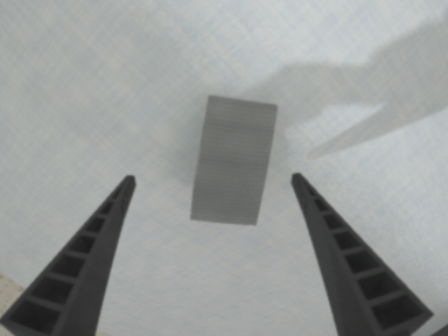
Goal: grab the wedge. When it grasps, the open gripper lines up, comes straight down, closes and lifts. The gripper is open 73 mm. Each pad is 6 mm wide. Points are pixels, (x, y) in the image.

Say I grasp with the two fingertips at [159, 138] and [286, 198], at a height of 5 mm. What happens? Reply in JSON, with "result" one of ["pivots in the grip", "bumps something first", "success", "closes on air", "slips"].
{"result": "success"}
